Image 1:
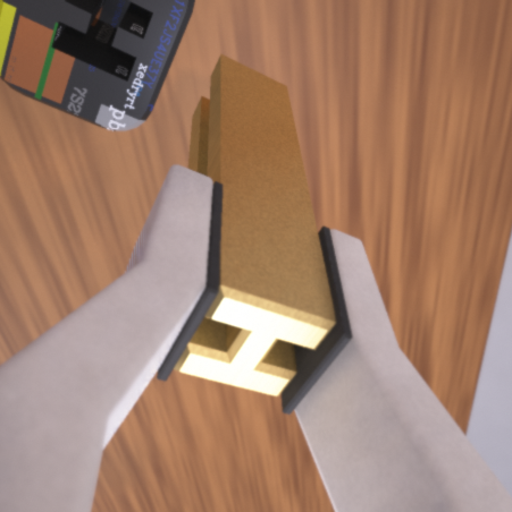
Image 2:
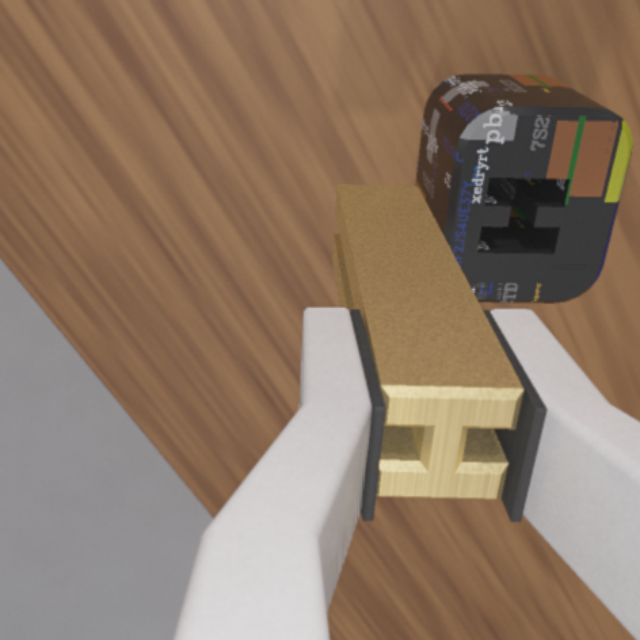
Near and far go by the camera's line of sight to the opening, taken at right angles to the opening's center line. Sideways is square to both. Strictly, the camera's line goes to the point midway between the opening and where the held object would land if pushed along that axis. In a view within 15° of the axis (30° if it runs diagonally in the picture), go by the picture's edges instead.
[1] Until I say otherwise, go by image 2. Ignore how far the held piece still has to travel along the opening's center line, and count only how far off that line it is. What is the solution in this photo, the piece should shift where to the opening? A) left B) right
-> B
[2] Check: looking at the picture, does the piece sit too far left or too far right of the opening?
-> Too far left
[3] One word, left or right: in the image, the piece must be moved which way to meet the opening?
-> right
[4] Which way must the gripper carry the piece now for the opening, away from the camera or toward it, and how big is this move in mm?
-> Away from the camera, 23.4 mm.
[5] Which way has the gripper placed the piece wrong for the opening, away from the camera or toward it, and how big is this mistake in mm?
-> Toward the camera, 23.4 mm.
